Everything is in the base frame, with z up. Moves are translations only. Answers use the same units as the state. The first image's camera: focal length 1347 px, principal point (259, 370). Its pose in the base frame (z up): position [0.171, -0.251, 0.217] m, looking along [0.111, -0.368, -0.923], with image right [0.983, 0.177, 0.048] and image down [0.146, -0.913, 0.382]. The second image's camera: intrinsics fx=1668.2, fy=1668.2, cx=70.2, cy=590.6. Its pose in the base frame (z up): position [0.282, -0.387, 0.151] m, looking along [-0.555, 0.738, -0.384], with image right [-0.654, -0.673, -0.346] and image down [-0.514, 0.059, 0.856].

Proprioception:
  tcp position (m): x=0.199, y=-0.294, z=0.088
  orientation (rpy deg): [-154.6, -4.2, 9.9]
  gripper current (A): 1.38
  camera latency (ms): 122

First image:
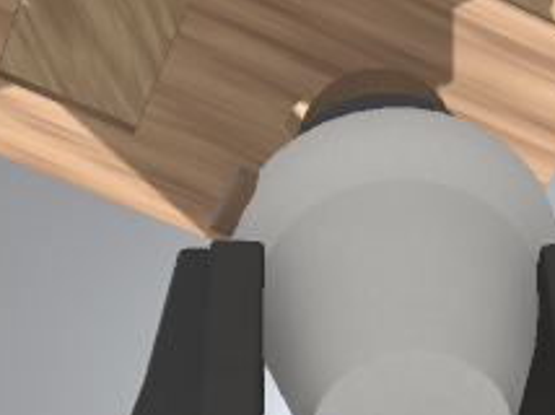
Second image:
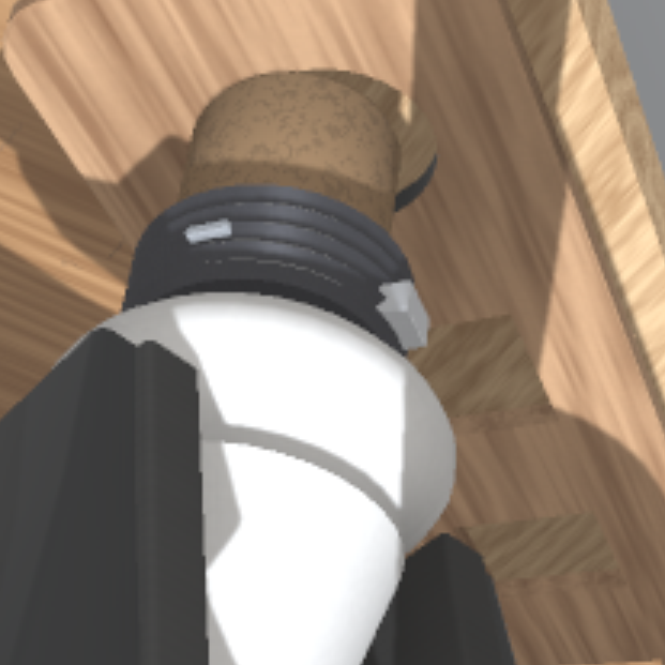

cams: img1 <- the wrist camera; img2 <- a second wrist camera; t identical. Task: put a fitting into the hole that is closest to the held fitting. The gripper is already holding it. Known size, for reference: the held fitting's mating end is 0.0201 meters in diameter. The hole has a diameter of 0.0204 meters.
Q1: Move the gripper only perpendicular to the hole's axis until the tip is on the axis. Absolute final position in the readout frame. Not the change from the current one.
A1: x=0.197, y=-0.296, z=0.087
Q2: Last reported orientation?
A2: [-154.6, -4.2, 9.9]
